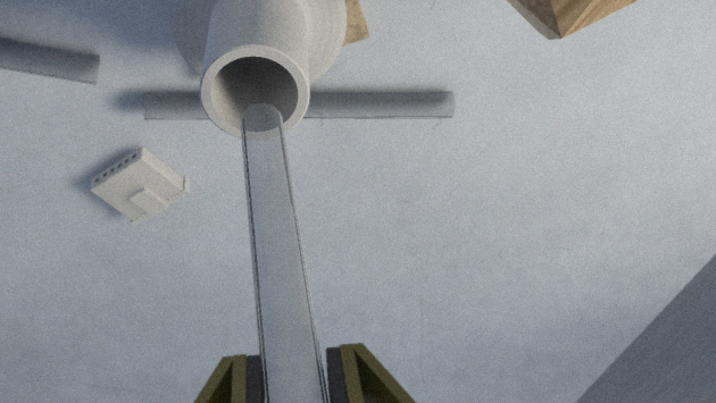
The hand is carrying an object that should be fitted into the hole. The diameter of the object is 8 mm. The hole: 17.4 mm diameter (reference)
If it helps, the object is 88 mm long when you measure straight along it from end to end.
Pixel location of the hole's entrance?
(254, 95)
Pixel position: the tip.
(261, 121)
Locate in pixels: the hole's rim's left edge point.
(210, 92)
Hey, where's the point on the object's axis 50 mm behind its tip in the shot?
(284, 308)
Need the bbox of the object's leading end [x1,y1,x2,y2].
[239, 103, 282, 139]
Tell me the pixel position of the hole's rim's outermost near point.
(256, 56)
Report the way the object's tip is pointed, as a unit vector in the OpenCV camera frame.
[-0.17, -0.59, 0.79]
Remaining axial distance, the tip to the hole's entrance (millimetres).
11.9 mm
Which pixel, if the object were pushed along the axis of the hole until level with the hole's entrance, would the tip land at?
(262, 90)
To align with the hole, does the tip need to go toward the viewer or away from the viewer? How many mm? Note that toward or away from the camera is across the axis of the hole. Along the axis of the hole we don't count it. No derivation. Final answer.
Away, 1.3 mm
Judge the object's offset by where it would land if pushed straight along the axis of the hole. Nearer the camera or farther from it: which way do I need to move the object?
Farther from it.
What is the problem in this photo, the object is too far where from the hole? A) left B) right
B
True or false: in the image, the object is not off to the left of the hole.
True
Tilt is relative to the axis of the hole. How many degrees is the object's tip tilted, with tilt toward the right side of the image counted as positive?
-5°
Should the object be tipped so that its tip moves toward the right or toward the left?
Its tip should move toward the right.
